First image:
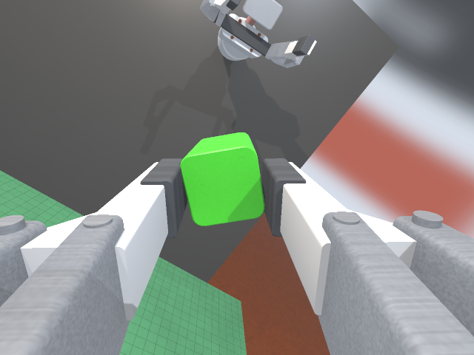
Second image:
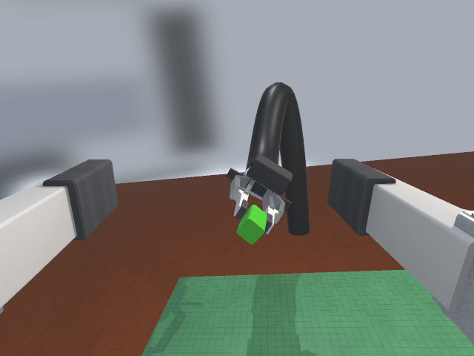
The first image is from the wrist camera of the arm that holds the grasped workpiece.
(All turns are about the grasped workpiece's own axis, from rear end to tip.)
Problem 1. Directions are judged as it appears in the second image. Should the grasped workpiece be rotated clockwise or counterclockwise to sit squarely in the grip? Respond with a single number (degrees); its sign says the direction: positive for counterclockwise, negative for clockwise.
10
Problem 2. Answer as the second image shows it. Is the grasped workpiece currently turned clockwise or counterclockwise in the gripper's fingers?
clockwise
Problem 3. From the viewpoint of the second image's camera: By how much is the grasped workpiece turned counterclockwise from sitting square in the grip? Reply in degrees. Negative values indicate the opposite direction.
-10
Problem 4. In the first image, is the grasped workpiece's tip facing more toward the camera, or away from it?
away
